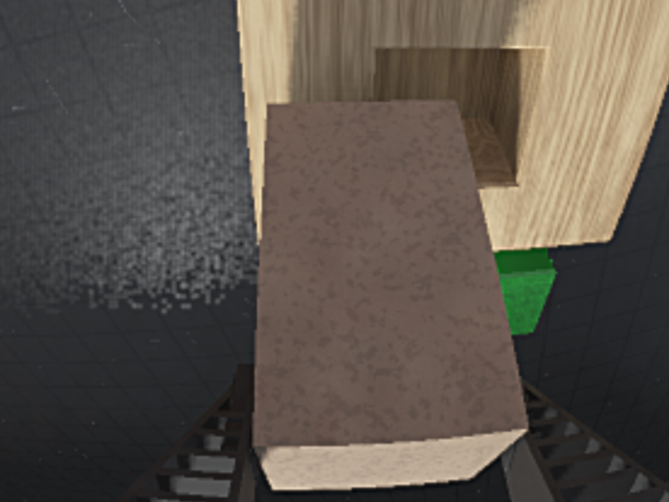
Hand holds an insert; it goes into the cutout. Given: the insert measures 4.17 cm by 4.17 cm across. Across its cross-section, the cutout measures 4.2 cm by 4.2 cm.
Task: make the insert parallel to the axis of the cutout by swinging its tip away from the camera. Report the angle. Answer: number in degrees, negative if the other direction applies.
10

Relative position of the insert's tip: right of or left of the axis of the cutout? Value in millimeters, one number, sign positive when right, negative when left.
-25

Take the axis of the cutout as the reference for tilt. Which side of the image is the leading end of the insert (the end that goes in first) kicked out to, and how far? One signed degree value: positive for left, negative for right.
-3°

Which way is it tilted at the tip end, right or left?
right

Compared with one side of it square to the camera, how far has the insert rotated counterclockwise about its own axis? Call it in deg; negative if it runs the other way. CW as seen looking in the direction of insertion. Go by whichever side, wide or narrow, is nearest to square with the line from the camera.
-6

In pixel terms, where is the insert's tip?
(358, 163)

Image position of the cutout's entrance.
(454, 124)

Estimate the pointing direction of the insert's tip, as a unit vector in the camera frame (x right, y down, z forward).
[-0.03, -0.69, 0.73]

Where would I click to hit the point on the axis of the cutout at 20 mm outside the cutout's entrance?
(472, 175)

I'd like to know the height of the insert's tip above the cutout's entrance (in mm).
7 mm

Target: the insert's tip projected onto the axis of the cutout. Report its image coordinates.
(460, 142)

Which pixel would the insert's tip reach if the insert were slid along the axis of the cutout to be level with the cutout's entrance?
(356, 145)
